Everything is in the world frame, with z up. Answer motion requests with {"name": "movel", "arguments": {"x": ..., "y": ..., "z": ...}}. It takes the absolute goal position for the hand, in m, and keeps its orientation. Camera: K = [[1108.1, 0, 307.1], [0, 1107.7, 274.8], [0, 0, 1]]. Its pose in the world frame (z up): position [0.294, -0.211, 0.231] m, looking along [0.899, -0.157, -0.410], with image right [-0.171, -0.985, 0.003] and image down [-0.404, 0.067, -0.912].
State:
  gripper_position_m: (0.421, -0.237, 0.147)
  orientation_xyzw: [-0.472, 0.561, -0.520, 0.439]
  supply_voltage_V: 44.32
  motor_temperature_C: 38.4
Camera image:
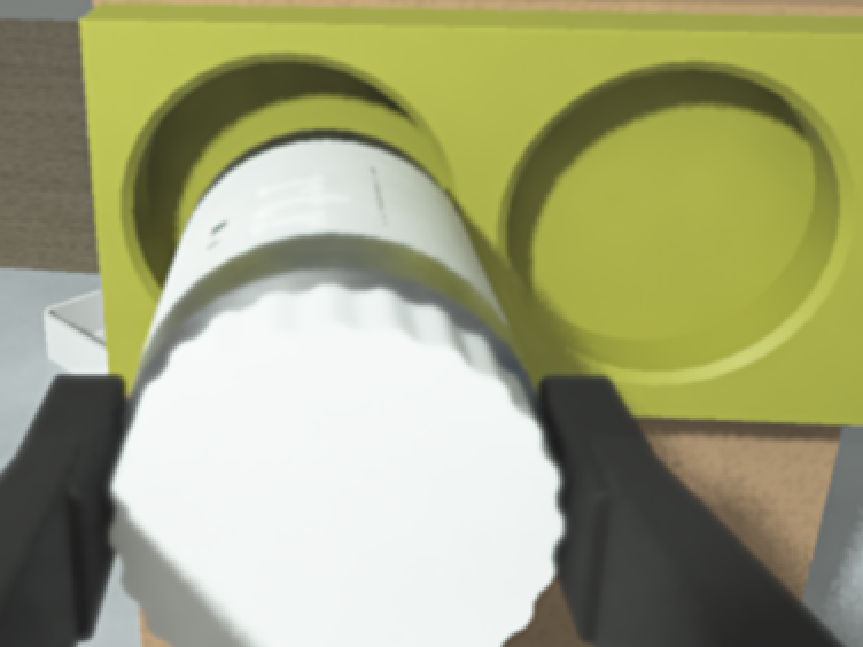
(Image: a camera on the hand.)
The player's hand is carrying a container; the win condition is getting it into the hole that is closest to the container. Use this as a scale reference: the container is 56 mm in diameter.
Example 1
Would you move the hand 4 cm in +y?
{"name": "movel", "arguments": {"x": 0.421, "y": -0.197, "z": 0.147}}

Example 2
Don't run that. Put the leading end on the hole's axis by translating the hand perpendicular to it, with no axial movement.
{"name": "movel", "arguments": {"x": 0.423, "y": -0.230, "z": 0.154}}
